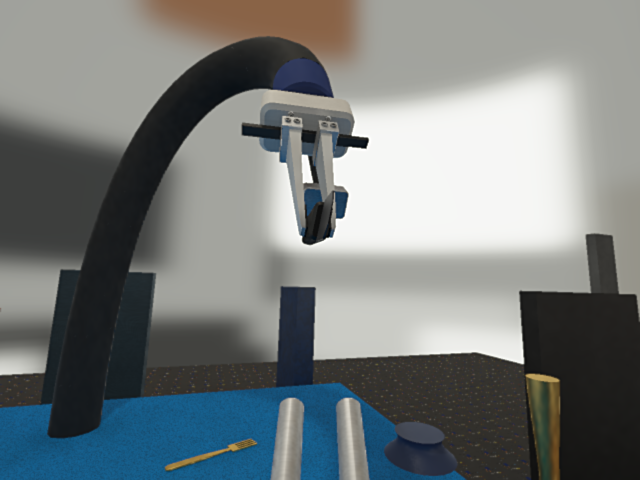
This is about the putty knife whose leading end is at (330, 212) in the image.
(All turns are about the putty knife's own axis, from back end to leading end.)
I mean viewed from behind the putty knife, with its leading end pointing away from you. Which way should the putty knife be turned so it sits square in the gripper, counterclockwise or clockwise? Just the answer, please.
Clockwise

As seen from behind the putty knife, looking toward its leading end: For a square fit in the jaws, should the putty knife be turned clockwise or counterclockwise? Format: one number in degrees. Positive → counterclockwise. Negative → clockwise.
-9

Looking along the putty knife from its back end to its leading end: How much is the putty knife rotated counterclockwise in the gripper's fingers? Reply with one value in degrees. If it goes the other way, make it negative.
9
